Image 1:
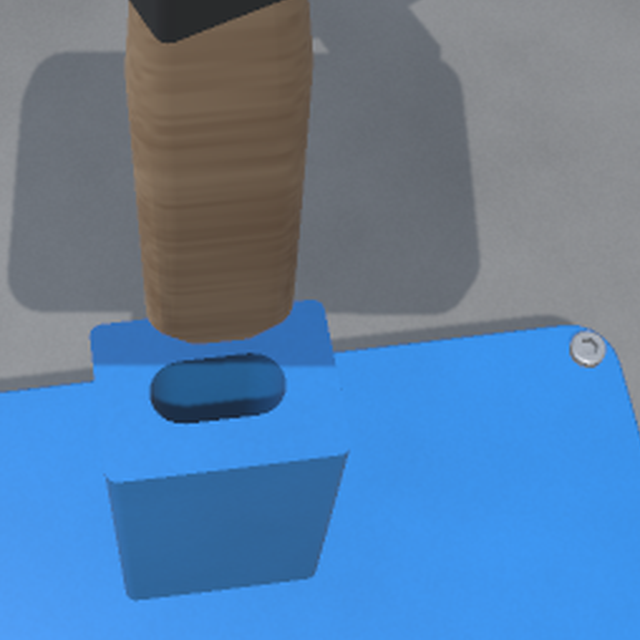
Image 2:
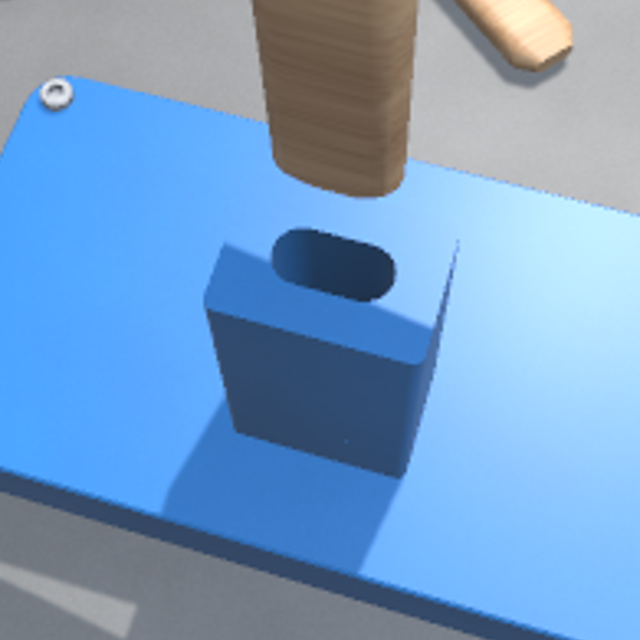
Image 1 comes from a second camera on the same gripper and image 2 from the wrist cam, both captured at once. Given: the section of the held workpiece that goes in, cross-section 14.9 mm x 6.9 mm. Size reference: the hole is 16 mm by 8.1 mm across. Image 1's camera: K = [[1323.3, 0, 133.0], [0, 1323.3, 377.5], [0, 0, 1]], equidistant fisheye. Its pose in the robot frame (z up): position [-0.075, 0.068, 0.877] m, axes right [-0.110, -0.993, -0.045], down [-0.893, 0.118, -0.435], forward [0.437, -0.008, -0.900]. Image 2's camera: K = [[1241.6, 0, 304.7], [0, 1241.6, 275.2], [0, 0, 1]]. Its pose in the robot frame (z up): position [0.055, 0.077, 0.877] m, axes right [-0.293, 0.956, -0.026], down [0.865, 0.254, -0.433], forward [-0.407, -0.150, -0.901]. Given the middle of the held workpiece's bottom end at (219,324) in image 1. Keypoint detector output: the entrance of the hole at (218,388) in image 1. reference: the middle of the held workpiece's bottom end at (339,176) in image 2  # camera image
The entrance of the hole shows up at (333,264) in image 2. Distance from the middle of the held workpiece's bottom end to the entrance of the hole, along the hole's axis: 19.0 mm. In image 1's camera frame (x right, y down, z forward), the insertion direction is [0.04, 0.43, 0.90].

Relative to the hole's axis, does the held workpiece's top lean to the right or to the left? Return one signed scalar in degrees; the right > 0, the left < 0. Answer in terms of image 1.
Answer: -1
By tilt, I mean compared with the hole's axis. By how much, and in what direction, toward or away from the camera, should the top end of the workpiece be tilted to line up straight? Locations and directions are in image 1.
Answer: 3° toward the camera
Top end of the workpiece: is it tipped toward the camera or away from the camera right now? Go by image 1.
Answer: away
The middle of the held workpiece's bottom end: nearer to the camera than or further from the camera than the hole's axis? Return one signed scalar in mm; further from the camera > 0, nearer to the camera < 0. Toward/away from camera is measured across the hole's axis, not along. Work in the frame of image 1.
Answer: -1.7
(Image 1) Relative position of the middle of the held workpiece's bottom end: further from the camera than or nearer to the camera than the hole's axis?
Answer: nearer
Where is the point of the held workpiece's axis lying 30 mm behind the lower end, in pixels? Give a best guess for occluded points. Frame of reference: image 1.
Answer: (219,138)
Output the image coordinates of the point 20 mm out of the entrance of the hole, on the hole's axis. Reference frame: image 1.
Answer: (220,304)
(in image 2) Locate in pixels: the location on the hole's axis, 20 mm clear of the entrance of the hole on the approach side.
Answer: (332,184)
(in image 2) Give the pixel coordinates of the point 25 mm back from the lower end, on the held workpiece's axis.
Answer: (335,54)
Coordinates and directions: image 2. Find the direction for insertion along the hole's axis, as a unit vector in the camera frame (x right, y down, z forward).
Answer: [0.03, 0.43, 0.90]
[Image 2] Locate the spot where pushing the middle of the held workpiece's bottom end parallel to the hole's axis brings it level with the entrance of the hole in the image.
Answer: (339,253)
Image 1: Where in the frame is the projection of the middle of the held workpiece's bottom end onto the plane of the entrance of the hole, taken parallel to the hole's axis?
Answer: (217,401)
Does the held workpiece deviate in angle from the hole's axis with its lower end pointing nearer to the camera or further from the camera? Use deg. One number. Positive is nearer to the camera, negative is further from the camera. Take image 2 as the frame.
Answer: -3
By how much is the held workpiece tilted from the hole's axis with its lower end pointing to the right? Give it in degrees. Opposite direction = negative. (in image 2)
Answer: 1
